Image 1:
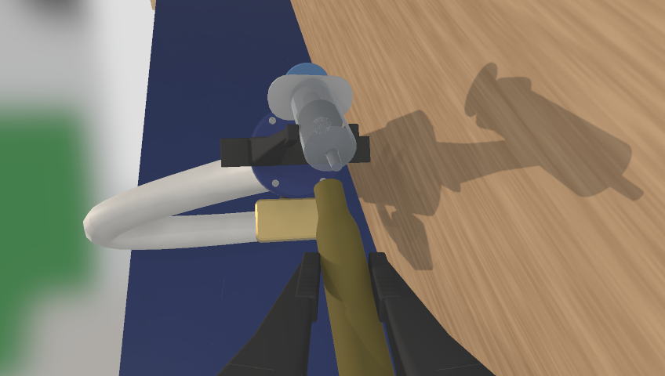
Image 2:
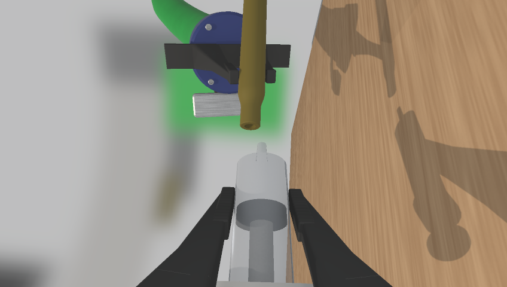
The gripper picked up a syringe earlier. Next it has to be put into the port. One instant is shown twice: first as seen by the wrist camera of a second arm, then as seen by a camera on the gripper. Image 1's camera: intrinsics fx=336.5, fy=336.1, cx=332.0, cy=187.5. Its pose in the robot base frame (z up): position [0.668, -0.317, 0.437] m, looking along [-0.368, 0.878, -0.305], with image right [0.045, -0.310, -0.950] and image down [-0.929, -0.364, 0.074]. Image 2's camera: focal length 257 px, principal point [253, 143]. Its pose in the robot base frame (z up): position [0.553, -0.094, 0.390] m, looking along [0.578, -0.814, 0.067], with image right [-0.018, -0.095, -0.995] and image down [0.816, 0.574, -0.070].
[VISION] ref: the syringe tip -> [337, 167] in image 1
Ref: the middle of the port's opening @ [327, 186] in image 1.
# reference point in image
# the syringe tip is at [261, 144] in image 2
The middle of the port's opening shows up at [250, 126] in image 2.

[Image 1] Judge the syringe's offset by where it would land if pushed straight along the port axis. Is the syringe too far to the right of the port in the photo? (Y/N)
Y
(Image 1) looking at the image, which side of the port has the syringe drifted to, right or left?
right
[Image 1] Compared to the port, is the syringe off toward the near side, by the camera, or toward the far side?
Toward the far side, 5 mm.
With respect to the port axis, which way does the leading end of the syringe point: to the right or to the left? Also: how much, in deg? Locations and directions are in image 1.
4 degrees right
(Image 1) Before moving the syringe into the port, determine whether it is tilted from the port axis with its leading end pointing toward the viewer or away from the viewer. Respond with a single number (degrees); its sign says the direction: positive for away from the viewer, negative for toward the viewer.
-16
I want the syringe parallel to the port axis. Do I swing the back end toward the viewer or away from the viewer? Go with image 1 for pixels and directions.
Toward
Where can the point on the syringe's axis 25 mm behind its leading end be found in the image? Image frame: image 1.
[324, 134]
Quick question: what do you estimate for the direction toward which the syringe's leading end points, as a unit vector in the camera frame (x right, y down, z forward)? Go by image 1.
[0.21, 0.63, -0.75]
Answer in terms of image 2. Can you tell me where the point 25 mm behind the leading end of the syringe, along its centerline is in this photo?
[261, 190]
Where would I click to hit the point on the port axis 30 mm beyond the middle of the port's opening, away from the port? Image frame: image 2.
[247, 183]
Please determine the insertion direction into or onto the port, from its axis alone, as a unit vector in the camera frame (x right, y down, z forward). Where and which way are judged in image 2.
[0.03, -0.94, 0.35]
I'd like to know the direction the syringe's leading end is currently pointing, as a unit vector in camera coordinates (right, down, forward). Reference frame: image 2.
[0.02, -0.80, 0.60]
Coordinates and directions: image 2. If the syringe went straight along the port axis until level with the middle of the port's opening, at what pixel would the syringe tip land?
[262, 124]
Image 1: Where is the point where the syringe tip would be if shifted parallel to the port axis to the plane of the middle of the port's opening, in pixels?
[342, 189]
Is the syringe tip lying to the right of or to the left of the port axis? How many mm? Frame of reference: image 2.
6 mm right
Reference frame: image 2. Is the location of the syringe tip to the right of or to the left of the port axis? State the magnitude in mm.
6 mm right
